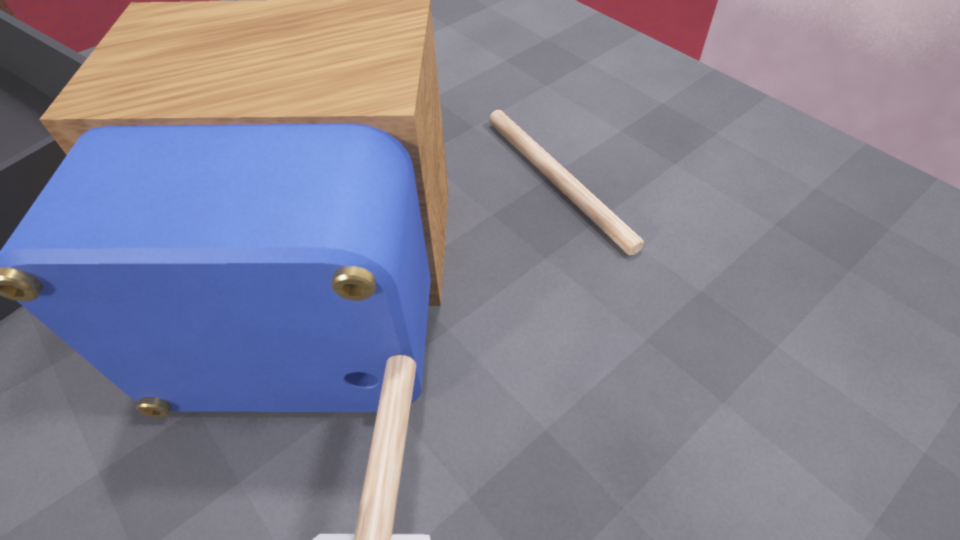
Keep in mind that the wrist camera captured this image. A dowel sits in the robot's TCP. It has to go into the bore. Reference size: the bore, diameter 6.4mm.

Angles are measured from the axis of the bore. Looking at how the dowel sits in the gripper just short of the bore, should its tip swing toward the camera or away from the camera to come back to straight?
Its tip should swing 5° toward the camera.

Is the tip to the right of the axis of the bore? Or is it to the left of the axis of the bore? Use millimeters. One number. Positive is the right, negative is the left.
7

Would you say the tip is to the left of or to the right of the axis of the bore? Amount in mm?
7 mm right

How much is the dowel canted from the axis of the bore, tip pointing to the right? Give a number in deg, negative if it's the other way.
3

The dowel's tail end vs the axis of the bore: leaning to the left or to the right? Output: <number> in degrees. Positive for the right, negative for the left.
-3

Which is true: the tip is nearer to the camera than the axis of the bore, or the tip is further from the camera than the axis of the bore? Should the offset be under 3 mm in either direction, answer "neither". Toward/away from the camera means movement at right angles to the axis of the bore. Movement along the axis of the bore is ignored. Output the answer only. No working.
nearer

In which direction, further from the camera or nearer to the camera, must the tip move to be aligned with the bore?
further
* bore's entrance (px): (361, 380)
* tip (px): (401, 361)
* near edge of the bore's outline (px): (362, 372)
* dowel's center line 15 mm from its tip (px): (388, 439)
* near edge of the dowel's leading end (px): (403, 355)
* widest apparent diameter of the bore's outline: 33 px
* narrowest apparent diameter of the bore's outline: 15 px
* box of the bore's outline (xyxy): [344, 372, 378, 387]
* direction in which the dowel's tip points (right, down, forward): [0.04, -0.73, 0.68]
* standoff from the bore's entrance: 0 mm
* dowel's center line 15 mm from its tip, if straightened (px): (392, 443)
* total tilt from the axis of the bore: 6°
